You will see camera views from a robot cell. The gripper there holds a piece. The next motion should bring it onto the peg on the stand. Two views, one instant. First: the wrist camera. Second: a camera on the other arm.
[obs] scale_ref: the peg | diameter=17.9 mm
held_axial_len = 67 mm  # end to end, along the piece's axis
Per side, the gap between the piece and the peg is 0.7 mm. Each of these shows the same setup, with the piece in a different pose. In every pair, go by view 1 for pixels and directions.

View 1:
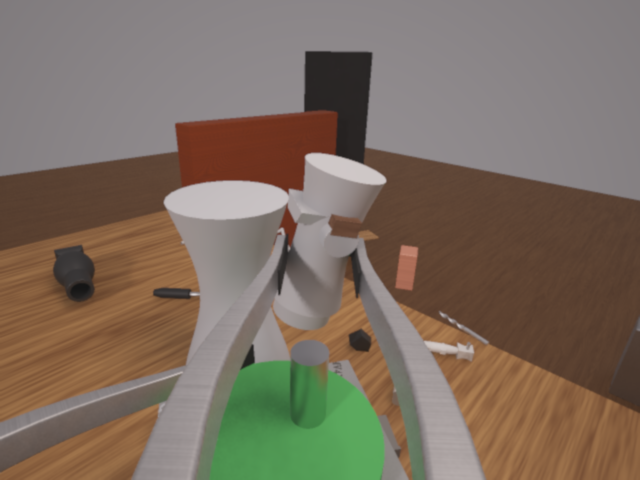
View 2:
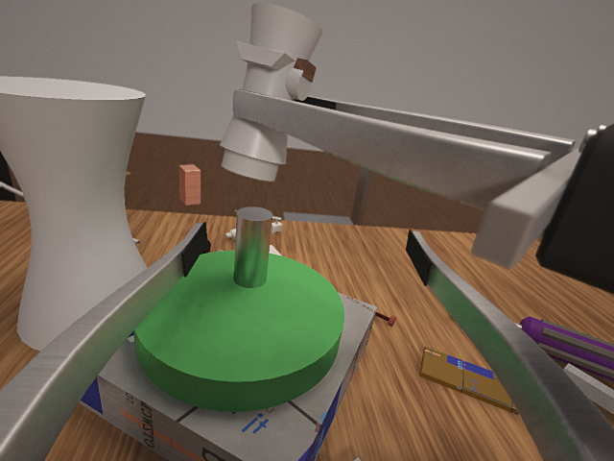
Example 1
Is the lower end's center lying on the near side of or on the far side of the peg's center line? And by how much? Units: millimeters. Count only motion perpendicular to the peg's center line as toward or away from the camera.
far side, 1.8 mm

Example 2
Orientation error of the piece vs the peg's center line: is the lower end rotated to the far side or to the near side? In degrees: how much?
far side, 1.2 deg

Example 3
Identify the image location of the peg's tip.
[309, 352]

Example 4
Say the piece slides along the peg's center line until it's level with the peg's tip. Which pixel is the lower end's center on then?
[300, 349]

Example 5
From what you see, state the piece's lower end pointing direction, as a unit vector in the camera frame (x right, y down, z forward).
[-0.27, 0.87, 0.41]

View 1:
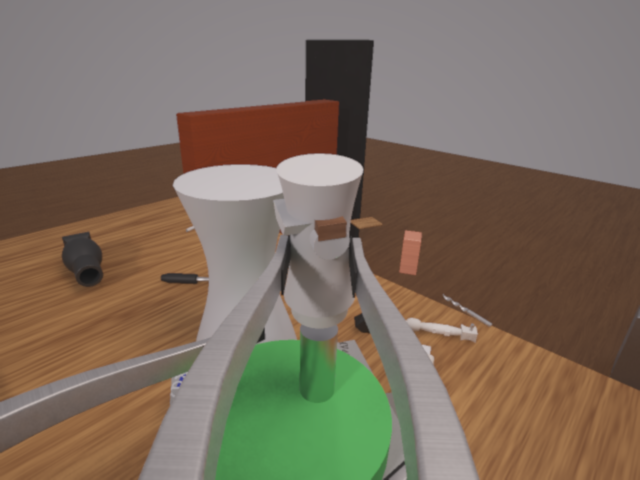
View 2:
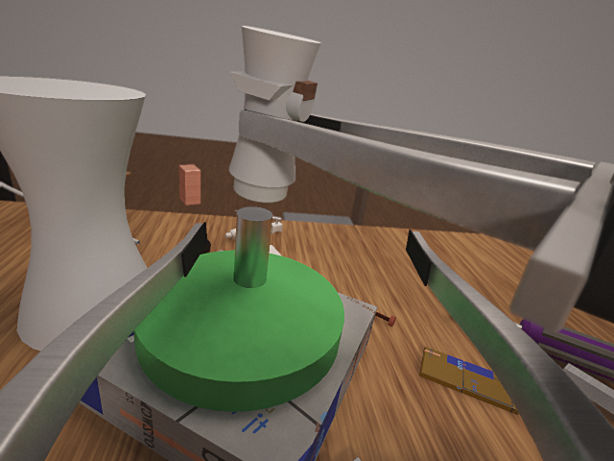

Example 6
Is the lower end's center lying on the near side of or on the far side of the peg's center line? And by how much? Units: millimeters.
near side, 2.8 mm

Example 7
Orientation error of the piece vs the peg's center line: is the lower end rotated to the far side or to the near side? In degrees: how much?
far side, 6.0 deg

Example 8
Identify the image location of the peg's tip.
[319, 328]

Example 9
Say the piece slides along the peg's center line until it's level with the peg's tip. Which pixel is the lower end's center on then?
[318, 332]

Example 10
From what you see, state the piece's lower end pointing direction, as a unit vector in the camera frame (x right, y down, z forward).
[0.00, 0.85, 0.52]

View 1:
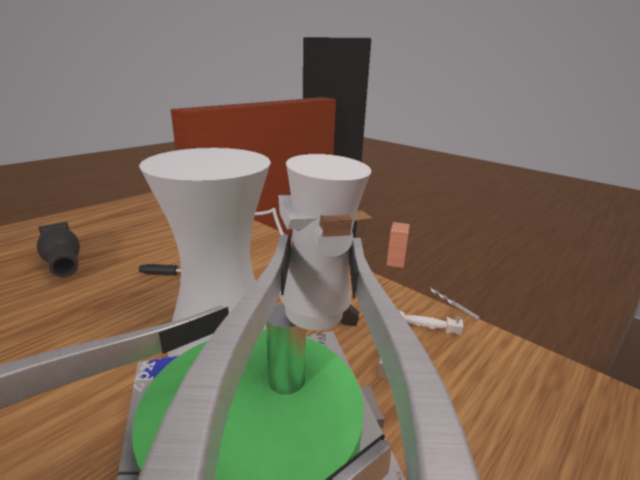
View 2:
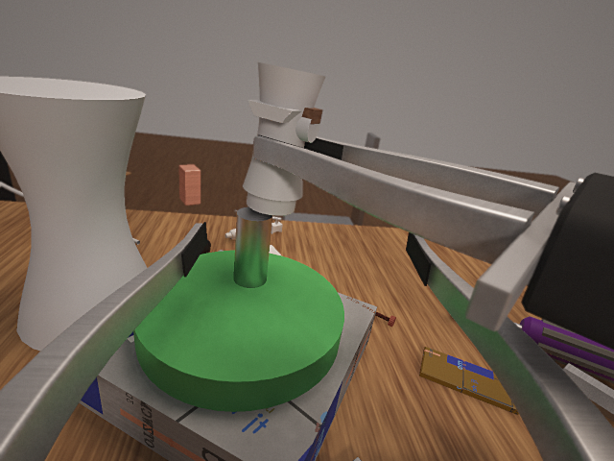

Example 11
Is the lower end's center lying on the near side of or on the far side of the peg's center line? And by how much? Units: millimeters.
far side, 1.0 mm

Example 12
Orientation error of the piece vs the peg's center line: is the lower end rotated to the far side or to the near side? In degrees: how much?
far side, 1.8 deg

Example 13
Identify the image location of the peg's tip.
[286, 314]

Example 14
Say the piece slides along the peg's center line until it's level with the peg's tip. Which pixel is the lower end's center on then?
[313, 313]

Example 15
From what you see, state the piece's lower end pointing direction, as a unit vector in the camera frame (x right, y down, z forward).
[-0.09, 0.89, 0.45]

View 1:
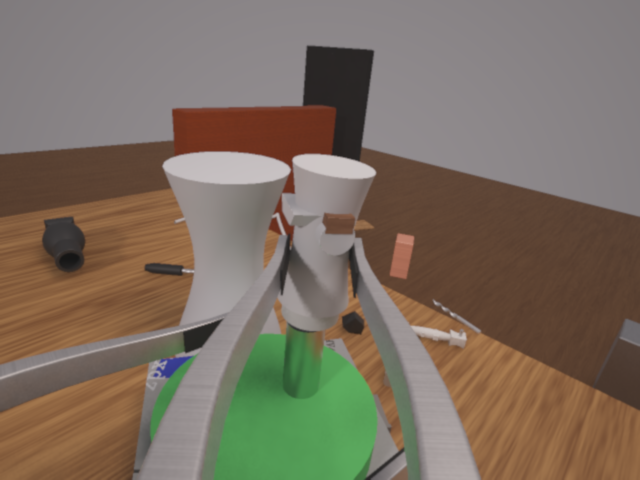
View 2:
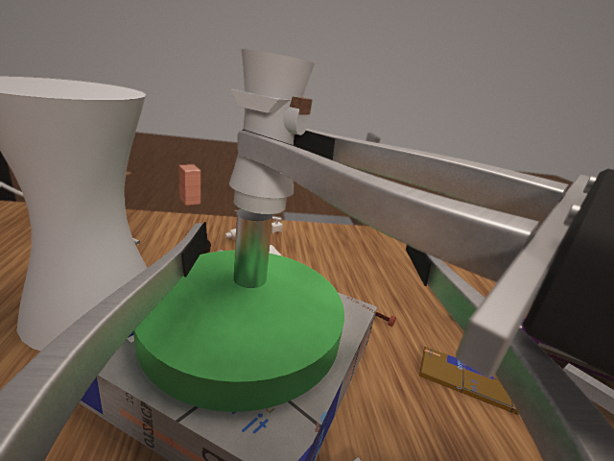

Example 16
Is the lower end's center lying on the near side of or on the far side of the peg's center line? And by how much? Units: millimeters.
near side, 1.8 mm

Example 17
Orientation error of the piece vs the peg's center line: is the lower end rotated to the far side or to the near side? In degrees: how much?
far side, 0.2 deg

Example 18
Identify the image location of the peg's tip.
[306, 320]

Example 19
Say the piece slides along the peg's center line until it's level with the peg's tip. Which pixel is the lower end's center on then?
[309, 322]

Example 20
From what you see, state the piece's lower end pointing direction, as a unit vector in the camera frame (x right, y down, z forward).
[-0.15, 0.90, 0.41]

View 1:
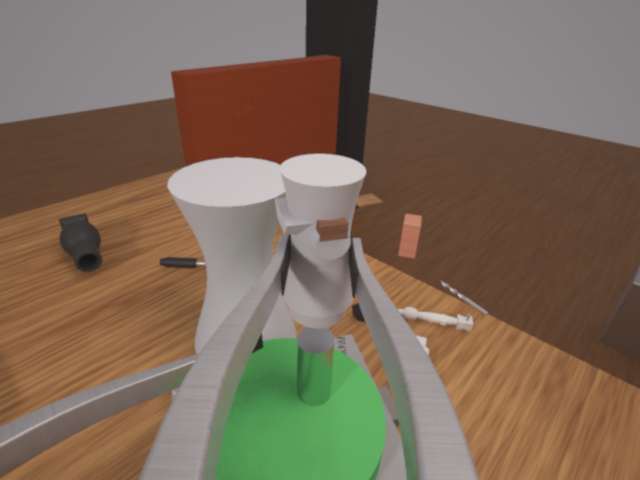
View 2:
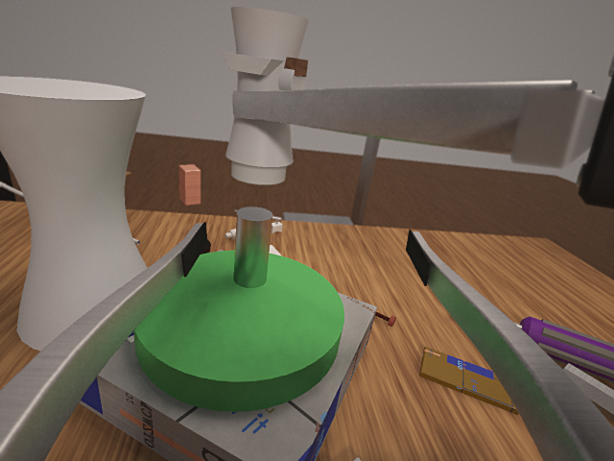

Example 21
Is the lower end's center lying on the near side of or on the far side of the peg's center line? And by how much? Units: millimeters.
near side, 0.3 mm

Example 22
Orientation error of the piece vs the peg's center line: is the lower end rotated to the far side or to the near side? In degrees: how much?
0.0 deg

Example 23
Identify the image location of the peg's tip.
[315, 339]

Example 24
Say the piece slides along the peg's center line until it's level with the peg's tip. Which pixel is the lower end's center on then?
[316, 339]

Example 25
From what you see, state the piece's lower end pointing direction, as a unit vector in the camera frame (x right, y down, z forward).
[-0.03, 0.85, 0.53]

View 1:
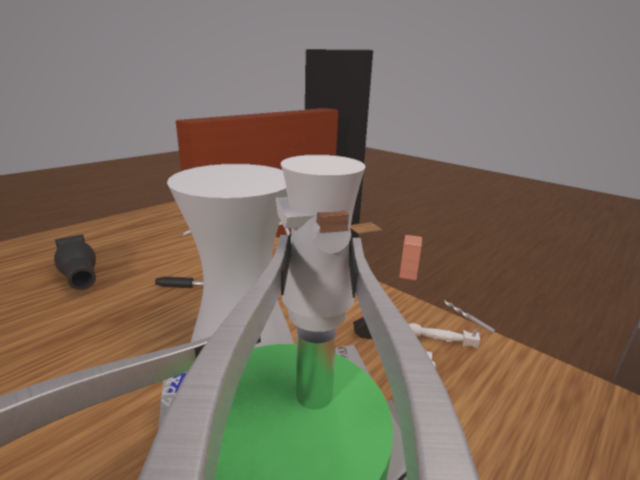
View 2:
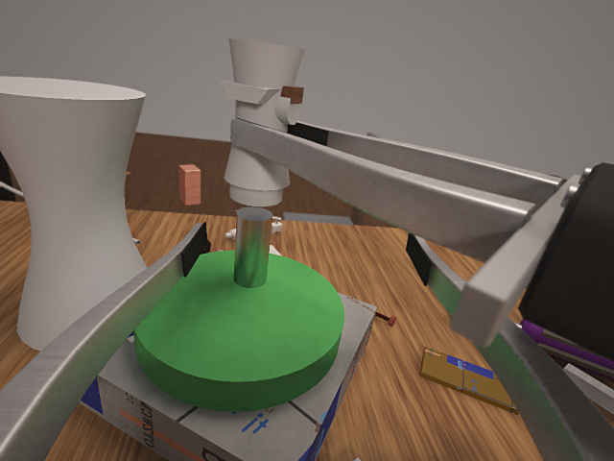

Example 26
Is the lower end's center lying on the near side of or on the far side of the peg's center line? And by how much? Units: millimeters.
0.0 mm

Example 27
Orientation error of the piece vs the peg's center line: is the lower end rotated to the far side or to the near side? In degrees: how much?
0.0 deg

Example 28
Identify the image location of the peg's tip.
[316, 330]

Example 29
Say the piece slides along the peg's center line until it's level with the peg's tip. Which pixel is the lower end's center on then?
[316, 330]

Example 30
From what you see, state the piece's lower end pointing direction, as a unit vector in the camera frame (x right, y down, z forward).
[-0.03, 0.91, 0.41]
